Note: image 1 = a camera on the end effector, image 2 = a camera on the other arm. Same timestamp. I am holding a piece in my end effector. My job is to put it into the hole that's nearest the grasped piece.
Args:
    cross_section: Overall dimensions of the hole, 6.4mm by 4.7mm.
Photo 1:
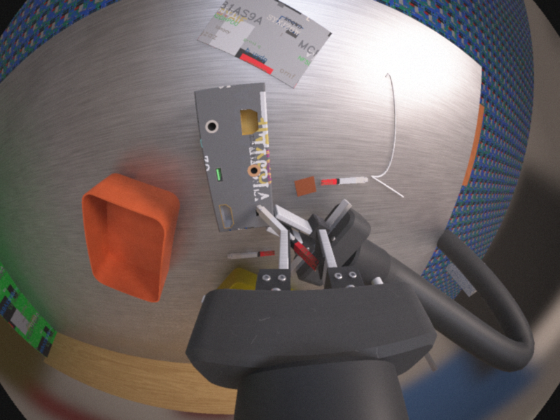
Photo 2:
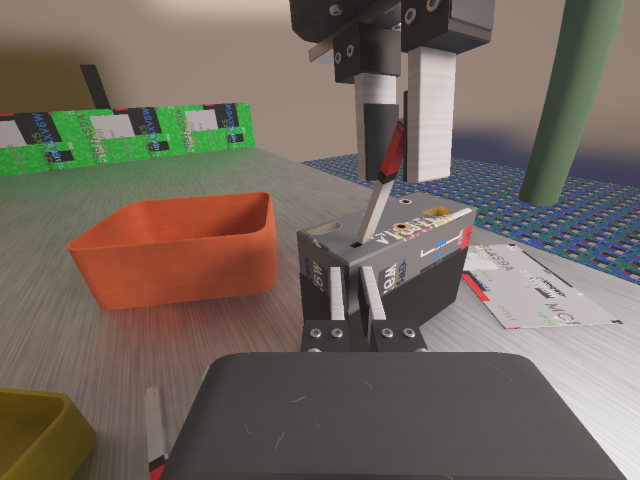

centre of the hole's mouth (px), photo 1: x=258, y=212
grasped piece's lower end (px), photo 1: x=258, y=207
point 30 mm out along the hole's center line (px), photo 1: x=261, y=231
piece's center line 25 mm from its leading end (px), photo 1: x=273, y=223
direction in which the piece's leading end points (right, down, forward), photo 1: [-0.58, -0.53, 0.62]
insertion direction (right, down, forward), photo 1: [-0.16, -0.49, 0.86]
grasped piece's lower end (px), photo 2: x=363, y=240
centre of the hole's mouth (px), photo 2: x=355, y=245
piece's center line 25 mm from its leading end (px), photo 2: x=373, y=213
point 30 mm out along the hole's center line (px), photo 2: x=357, y=197
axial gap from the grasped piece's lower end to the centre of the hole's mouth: 1 mm
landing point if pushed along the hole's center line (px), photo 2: x=363, y=242
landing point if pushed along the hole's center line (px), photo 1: x=258, y=207

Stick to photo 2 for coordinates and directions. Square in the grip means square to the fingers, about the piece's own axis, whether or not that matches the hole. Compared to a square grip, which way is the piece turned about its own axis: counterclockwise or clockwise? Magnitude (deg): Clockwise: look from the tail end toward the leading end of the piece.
Unclear from this view: somewhere between 32° clockwise and 9° counterclockwise. A closer look or another angle would help.

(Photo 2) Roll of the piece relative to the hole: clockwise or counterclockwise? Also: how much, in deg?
Can't tell exactly from this view: somewhere between 18° clockwise and 23° counterclockwise. A closer look or another angle would help.

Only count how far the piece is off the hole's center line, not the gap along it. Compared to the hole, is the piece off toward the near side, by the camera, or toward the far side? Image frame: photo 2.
Toward the far side, 4 mm.

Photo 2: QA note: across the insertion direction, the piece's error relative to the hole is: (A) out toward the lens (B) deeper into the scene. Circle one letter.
B

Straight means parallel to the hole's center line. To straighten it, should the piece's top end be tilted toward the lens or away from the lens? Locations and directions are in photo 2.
Away from the lens, 27 degrees.

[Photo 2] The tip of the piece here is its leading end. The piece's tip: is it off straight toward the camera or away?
Away, by 27°.

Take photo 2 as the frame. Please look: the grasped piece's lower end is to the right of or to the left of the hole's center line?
right

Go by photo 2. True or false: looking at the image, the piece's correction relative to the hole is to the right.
False

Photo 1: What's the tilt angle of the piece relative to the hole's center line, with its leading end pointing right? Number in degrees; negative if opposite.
-26

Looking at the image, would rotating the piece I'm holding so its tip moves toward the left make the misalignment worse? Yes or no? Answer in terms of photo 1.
Yes
